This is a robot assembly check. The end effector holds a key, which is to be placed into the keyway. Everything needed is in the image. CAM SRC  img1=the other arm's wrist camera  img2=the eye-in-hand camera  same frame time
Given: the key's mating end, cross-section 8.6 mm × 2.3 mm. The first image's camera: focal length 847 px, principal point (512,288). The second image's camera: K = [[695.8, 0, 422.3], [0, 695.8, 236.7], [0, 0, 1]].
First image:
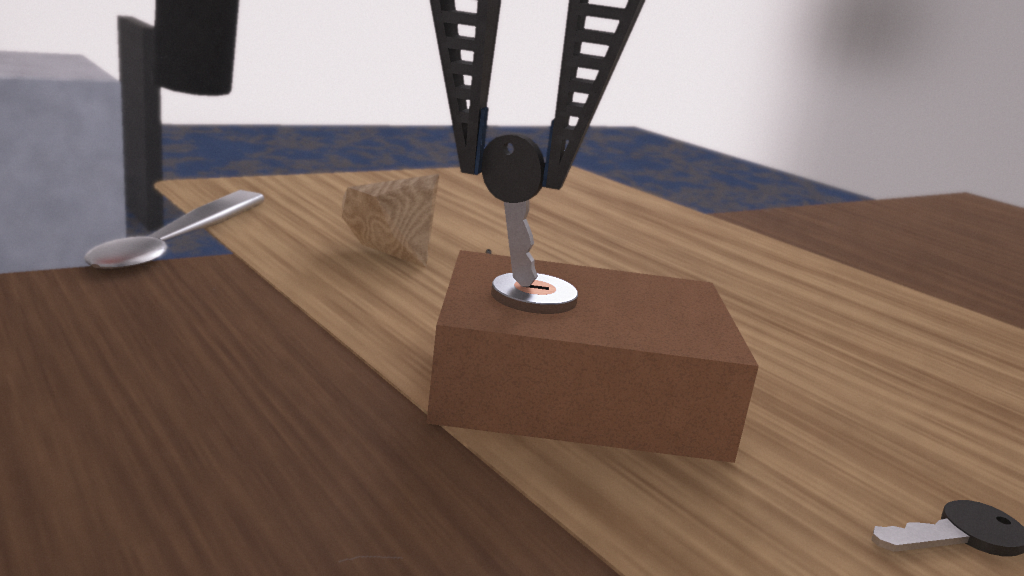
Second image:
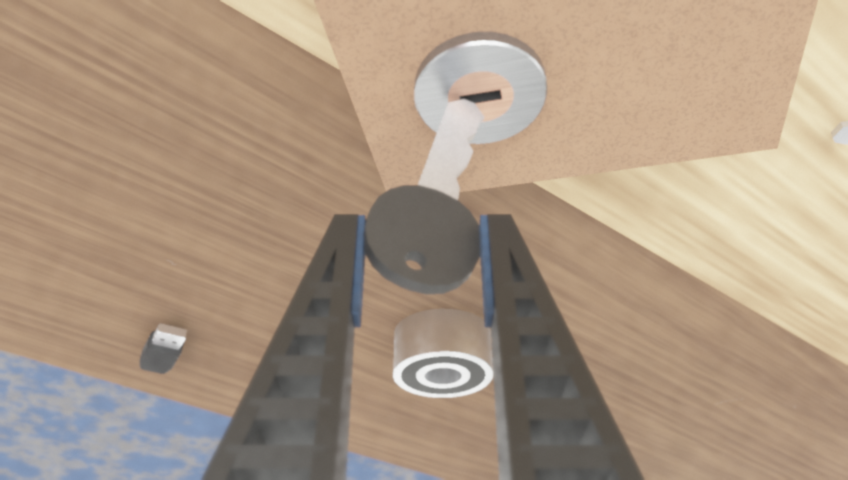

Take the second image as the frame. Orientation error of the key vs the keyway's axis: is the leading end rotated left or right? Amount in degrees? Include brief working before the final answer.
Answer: Leading end at (467,104)
50 mm back along its center line: (408,279)
If it were straight, that would be at (478,293)
The difference has a component of 68.7 px left
At about 5.55 px/mm, that's 68.7 / 5.55 = 12.4 mm
Its rear end leans asin(12.4 / 50) = 14° that way, so its leading end points right
=> Right, 14°

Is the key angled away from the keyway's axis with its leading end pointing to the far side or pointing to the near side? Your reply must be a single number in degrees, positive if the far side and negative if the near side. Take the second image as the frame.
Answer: +4

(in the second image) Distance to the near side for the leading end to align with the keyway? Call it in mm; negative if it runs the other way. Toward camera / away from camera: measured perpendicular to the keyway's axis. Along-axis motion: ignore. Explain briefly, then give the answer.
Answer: The second image: leading end at (467,104), keyway at (480,97)
The first image: leading end at (526,285), keyway at (535,287)
Let g be the gap along the axis, d the offset away from the second image's camera, and s the offset to the right in the second image
s ≈ -2.9 mm
In the second image it looks 1.4 mm out along the axis: 0.66 g + 0.75 d + 0.01 s = 1.4
In the first image it looks 0.1 mm out along the axis: 0.94 g - 0.34 d - 0.02 s = 0.1
Solving: g = 0.6 mm, d = 1.4 mm
=> +1.4

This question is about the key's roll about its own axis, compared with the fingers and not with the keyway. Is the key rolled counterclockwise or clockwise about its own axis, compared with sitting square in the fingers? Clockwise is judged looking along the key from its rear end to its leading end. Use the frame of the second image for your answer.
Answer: Clockwise

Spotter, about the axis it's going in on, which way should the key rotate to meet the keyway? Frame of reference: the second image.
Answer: Counterclockwise

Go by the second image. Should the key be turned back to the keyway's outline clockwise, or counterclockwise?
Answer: counterclockwise

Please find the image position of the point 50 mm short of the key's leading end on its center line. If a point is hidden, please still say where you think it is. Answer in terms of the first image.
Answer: (509,137)

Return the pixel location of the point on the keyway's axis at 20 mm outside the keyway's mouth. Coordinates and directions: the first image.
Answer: (543,231)

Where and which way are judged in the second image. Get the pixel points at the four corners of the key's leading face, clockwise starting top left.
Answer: (464,99), (474,103), (471,110), (460,106)

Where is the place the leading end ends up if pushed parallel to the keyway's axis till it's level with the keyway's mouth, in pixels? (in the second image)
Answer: (467,103)

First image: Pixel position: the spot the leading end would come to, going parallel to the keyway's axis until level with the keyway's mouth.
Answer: (526,286)
